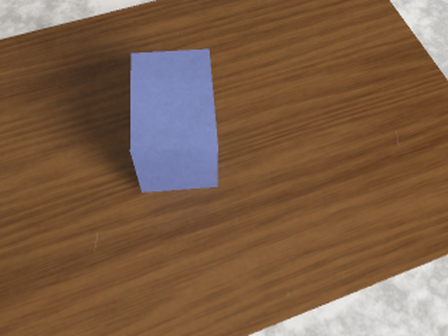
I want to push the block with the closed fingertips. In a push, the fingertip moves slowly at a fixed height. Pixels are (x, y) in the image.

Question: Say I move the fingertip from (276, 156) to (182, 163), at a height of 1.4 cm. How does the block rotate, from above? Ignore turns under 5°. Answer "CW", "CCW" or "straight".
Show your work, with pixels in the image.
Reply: In the image, it goes mostly left.
The center of mass is at (175, 121). Projected to the push's height, it's at (176, 129).
The push's line passes below the center of mass.
Pushing left, below the center of mass, turns it clockwise.
Answer: CW
